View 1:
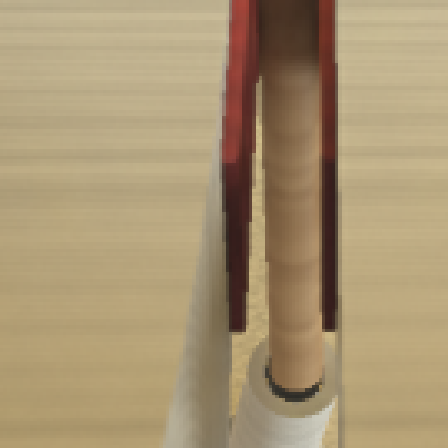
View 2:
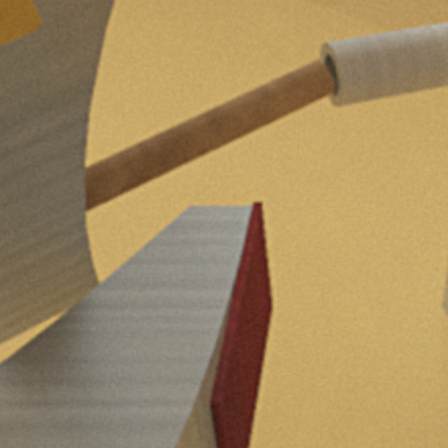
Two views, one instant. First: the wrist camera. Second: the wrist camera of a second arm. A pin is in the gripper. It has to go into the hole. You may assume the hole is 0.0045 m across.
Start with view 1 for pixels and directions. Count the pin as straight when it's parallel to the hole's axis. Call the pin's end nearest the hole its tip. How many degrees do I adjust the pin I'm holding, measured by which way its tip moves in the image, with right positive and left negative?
-11°
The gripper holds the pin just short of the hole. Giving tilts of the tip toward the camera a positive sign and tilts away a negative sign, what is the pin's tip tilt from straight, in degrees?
+9°
